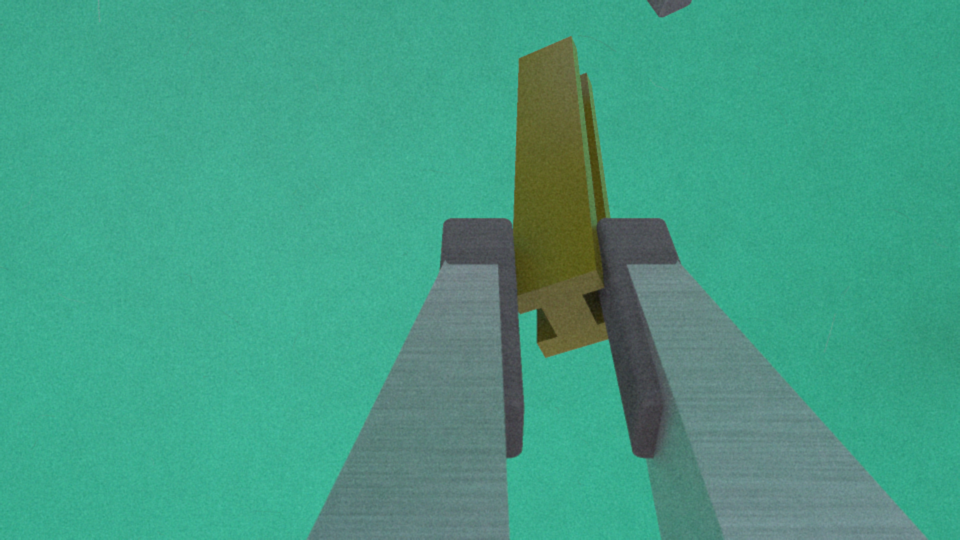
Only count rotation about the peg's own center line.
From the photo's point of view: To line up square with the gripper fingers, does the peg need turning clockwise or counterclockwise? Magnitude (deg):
25.5° clockwise

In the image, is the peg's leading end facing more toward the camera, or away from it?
away

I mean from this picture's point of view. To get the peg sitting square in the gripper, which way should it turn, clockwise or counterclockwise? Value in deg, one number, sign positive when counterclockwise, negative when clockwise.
-25.5
